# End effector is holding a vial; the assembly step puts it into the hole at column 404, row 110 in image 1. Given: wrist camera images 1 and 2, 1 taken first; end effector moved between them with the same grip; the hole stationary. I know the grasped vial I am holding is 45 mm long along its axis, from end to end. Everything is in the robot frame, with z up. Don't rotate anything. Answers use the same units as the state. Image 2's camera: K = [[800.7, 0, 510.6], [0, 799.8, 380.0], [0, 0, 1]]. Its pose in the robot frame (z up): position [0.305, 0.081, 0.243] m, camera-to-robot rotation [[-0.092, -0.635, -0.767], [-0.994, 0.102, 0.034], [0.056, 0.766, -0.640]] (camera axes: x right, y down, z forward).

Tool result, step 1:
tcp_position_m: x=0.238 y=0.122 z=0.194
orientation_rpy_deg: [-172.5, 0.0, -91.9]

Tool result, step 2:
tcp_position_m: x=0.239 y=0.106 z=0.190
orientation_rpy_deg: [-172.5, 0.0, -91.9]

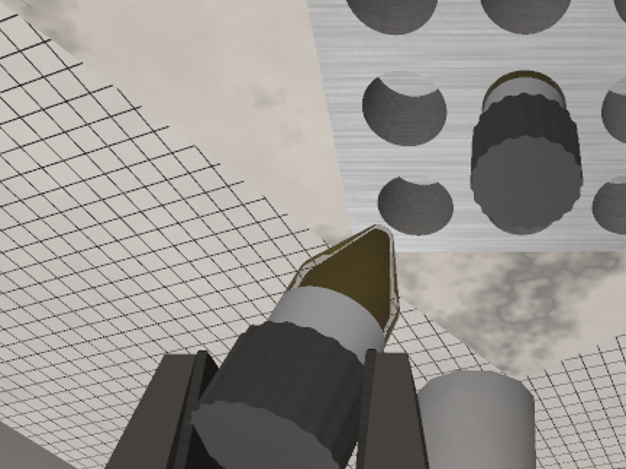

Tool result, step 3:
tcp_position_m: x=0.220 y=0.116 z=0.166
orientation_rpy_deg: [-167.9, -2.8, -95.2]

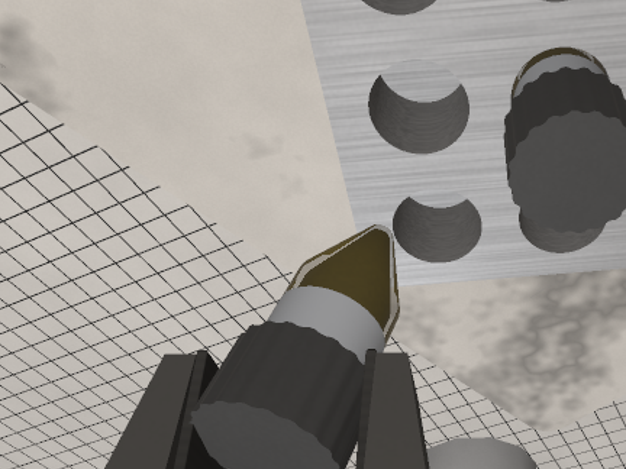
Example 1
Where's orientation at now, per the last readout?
[-167.9, -2.8, -95.2]
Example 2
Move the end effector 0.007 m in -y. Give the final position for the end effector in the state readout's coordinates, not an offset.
x=0.220 y=0.109 z=0.166
